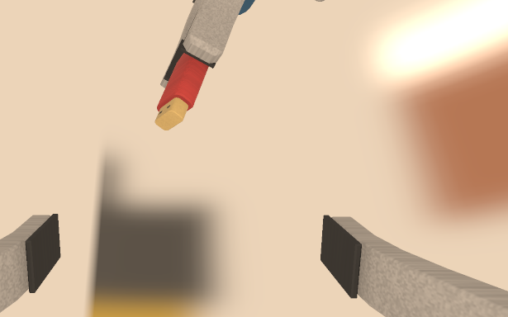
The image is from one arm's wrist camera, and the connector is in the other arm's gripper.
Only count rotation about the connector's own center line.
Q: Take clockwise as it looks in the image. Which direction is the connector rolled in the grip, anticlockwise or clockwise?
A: Clockwise
